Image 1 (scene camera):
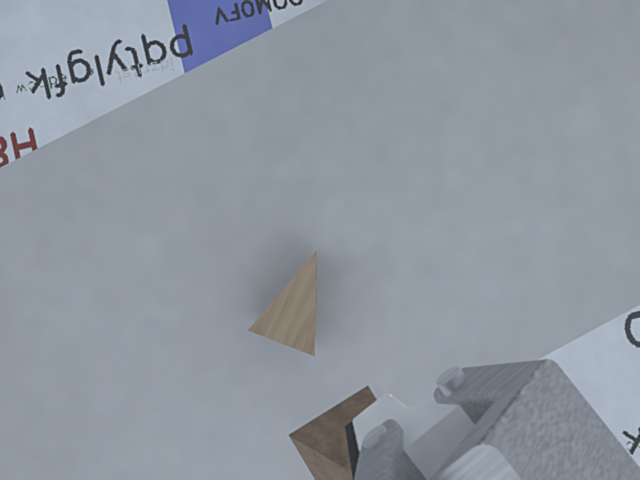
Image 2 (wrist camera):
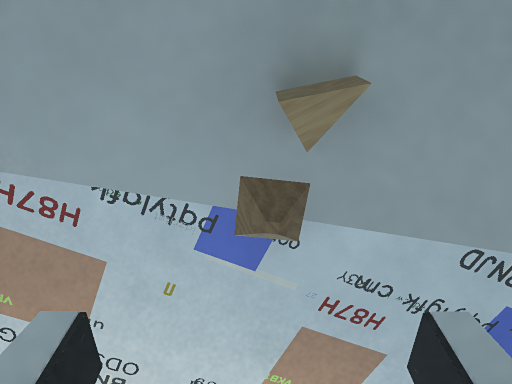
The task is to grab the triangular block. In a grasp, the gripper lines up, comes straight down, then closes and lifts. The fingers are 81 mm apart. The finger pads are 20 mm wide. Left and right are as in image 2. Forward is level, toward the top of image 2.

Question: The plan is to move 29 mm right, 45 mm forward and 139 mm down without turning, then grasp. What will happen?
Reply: It's held firmly, and lifts cleanly.

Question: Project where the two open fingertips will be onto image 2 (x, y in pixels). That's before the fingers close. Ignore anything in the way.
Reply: (235, 78) and (378, 78)

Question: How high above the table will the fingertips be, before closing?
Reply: 12 mm

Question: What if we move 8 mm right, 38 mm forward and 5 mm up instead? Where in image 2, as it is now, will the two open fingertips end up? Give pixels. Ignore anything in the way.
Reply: (83, 220) and (508, 221)

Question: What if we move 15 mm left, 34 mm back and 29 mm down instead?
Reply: (108, 339) and (323, 339)

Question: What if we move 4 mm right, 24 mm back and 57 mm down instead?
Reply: (173, 268) and (357, 268)

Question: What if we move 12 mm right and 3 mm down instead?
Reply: (146, 331) and (456, 331)
